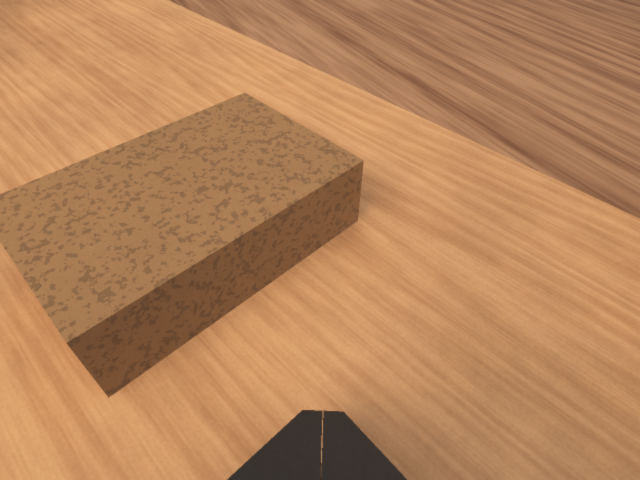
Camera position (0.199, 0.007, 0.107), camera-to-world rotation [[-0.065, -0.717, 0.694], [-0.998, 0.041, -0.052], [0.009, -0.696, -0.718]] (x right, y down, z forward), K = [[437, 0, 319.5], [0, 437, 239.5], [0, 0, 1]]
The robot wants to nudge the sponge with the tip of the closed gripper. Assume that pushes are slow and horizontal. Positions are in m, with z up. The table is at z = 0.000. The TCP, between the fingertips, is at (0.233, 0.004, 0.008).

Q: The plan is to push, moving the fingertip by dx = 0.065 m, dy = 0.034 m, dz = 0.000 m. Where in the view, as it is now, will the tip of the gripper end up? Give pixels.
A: (199, 237)

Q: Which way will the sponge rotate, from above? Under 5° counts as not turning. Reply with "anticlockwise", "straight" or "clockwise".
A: straight

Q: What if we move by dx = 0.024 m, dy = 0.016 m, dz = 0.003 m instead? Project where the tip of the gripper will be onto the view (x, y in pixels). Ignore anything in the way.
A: (250, 343)

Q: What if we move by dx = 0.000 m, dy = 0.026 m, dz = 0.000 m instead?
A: (199, 452)

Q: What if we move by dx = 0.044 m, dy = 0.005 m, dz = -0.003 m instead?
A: (294, 289)
